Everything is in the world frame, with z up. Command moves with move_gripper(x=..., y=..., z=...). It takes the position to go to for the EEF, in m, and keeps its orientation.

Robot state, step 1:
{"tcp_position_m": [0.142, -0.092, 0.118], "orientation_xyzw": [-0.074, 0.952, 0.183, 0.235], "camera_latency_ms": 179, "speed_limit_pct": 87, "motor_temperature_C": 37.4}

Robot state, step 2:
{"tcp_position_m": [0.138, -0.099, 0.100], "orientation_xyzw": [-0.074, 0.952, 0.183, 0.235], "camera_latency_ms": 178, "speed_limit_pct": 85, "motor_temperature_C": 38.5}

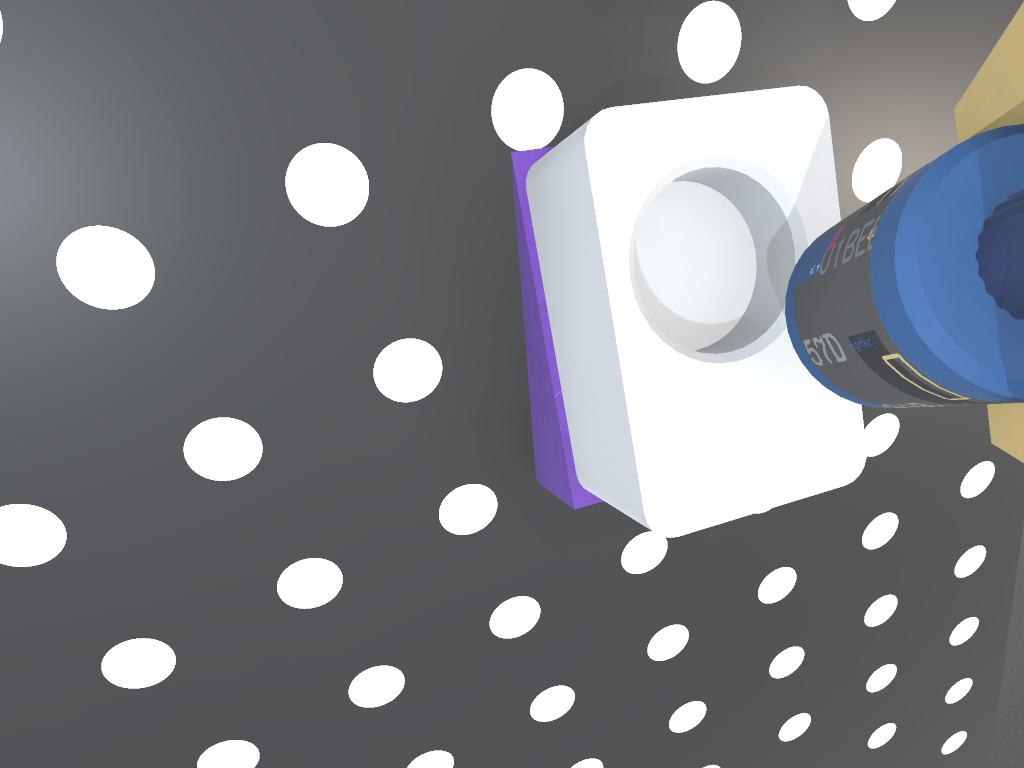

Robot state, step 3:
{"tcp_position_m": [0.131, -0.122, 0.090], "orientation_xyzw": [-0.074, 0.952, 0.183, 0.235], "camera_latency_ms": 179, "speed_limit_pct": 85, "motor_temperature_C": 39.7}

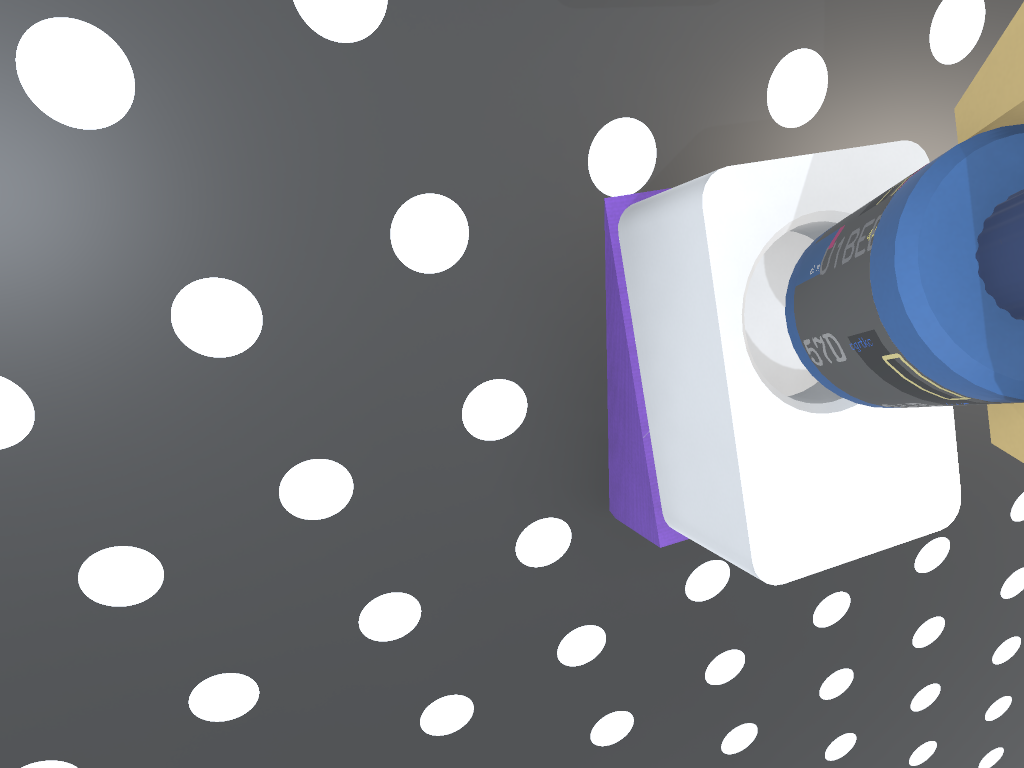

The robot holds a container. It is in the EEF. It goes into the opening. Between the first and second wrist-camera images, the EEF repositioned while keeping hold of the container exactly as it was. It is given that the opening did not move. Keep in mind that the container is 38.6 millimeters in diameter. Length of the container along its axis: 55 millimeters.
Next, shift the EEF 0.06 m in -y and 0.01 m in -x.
move_gripper(x=0.121, y=-0.182, z=0.090)
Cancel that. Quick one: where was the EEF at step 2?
[0.138, -0.099, 0.100]
